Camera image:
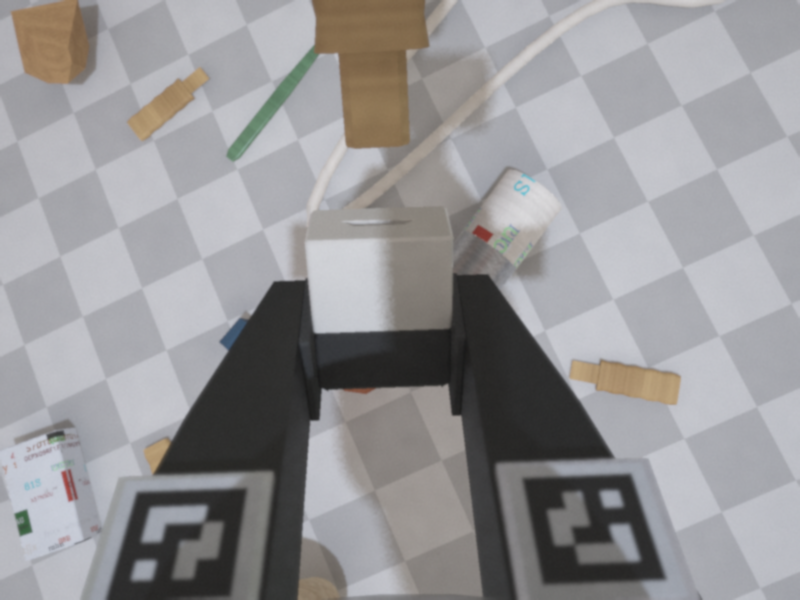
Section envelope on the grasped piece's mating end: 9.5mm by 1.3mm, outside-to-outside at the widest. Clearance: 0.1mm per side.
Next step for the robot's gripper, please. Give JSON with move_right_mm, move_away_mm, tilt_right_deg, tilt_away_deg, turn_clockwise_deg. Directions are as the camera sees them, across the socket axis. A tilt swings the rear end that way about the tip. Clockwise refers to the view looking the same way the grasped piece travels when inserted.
{"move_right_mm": -0.3, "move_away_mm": -7.8, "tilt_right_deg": 1, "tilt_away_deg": -3, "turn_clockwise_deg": 0}
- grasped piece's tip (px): (377, 146)
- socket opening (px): (378, 222)
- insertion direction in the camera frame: [0.02, 0.87, 0.49]
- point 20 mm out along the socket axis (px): (373, 79)
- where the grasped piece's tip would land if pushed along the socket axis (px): (379, 201)
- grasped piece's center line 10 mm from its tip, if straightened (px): (375, 77)
